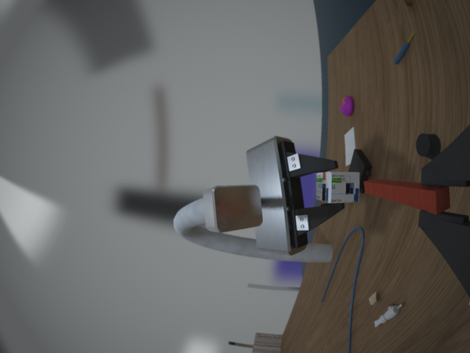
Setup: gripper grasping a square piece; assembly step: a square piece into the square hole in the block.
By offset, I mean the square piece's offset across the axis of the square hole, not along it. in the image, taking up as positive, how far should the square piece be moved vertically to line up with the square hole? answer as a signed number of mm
-3.9 mm
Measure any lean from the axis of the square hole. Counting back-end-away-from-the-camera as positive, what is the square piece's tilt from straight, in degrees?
-11.7 degrees
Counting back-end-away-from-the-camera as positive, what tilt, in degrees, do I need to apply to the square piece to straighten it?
11.7 degrees
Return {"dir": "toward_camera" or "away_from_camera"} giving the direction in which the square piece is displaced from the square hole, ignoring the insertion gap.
{"dir": "away_from_camera"}
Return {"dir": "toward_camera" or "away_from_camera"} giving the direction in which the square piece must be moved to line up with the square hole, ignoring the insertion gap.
{"dir": "toward_camera"}
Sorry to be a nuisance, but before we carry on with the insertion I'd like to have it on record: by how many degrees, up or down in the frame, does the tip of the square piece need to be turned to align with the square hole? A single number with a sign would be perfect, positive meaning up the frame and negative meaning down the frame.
-2.5°
